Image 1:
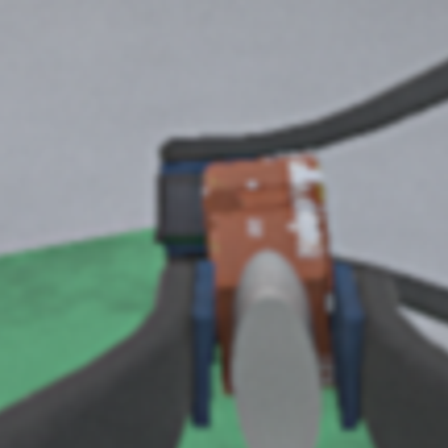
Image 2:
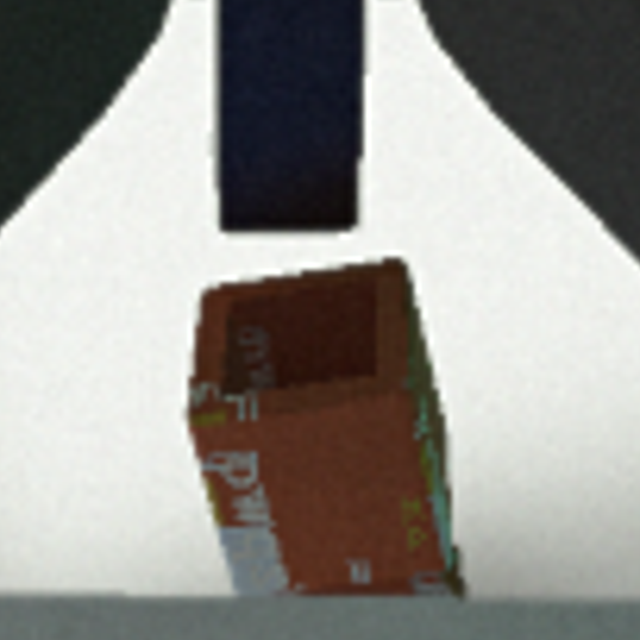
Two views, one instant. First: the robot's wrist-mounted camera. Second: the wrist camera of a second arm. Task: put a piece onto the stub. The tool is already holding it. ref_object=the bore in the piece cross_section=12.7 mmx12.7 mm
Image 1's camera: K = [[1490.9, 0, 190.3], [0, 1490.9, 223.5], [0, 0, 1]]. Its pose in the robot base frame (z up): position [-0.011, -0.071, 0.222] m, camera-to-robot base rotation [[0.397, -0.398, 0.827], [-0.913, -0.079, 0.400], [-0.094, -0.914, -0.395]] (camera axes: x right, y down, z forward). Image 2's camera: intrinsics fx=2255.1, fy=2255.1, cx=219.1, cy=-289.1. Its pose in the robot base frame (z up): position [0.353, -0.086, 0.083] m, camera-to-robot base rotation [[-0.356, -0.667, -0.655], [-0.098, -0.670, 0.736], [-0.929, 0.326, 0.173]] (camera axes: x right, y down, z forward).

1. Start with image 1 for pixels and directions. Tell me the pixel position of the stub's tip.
[189, 210]
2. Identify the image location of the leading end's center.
[267, 214]
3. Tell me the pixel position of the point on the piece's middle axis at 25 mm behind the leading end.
[269, 256]
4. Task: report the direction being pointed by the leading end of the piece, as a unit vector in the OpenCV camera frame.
[0.04, -0.25, 0.97]
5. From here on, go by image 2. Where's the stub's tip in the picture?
[283, 208]
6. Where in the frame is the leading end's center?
[300, 336]
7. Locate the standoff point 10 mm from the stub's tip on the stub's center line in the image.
[281, 304]
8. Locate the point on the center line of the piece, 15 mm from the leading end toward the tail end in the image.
[337, 480]
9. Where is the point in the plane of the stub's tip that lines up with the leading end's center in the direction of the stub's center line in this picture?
[300, 298]
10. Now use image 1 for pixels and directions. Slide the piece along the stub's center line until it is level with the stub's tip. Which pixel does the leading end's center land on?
[267, 214]
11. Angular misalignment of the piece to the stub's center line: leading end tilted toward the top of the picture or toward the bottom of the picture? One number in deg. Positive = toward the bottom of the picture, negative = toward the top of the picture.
-13
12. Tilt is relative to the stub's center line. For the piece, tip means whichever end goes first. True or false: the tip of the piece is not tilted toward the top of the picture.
False
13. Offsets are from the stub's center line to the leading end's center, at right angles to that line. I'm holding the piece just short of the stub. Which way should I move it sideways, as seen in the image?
Left.
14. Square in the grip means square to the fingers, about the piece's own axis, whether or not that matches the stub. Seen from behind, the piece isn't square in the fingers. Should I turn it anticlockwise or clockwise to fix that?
clockwise
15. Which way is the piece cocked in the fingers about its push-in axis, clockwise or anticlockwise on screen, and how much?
anticlockwise, 6°
